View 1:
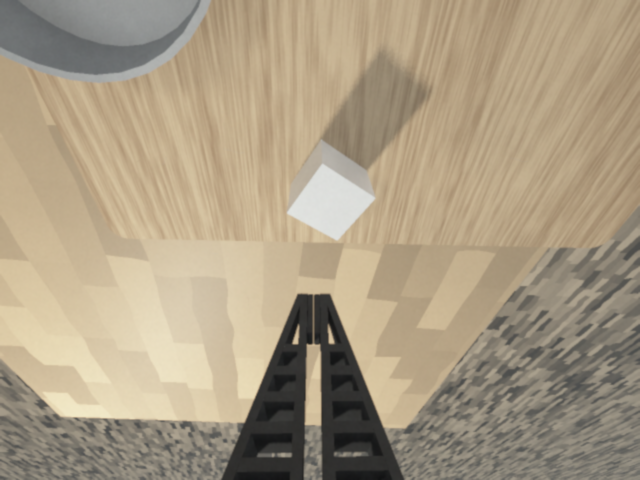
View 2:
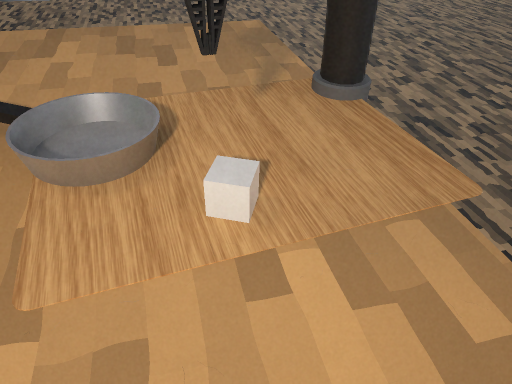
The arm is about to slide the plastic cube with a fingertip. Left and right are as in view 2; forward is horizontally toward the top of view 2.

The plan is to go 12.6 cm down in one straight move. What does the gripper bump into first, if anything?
The plastic cube
